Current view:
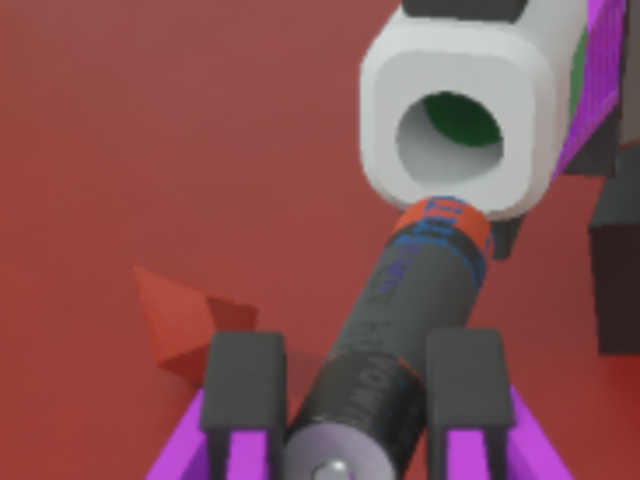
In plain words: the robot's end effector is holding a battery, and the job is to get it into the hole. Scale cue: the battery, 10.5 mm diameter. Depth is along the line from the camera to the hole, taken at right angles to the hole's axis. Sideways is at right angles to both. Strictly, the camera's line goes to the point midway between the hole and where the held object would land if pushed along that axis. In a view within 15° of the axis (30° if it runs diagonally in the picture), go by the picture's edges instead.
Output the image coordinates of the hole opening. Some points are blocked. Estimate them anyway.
(449, 144)

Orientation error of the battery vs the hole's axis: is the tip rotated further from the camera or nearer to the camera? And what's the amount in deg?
0°

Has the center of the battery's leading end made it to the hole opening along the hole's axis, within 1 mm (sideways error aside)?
no

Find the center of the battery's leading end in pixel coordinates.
(445, 240)

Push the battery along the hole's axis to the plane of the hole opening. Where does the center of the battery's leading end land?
(482, 160)

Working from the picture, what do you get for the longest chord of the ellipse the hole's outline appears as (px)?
110 px

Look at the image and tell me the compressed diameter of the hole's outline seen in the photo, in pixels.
101 px

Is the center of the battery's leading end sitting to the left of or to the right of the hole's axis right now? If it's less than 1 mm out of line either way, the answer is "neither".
right

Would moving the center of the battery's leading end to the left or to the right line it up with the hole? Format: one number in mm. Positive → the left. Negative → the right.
4.3

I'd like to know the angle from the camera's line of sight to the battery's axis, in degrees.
28°

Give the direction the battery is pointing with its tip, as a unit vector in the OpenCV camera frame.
[0.25, -0.54, 0.80]
